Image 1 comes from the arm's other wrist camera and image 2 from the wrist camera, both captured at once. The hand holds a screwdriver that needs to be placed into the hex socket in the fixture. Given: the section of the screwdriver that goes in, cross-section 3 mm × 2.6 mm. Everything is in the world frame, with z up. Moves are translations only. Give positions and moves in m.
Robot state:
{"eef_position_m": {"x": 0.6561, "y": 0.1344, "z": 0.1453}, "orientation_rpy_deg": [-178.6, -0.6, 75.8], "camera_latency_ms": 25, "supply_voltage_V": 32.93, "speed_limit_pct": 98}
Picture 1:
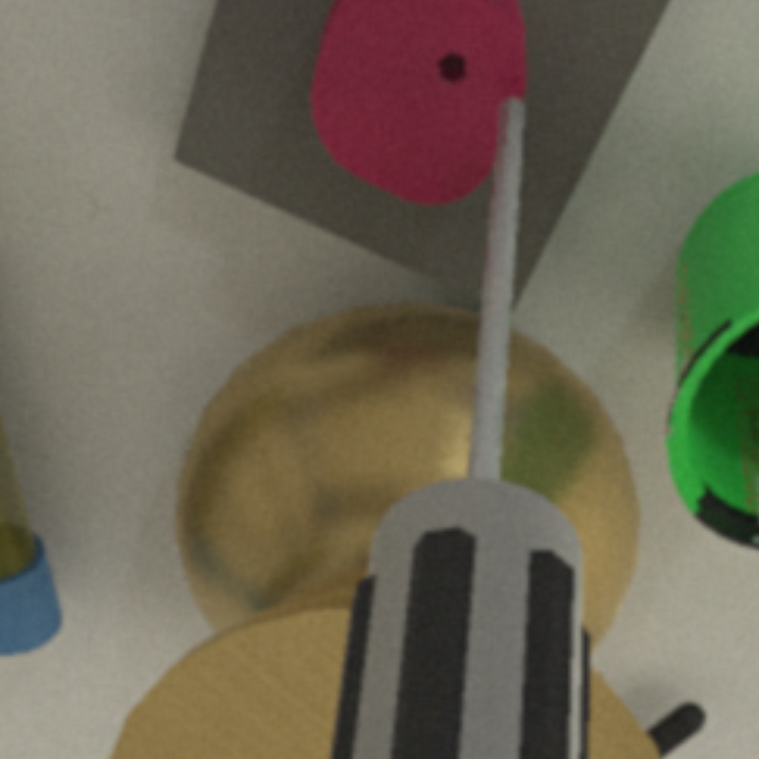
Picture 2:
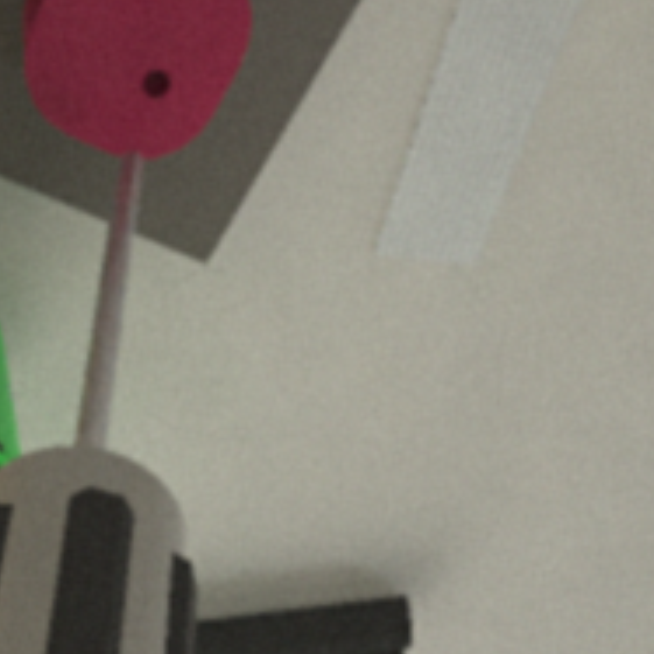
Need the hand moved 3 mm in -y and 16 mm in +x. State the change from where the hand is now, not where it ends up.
{"x": 0.0160, "y": -0.0030, "z": 0.0000}
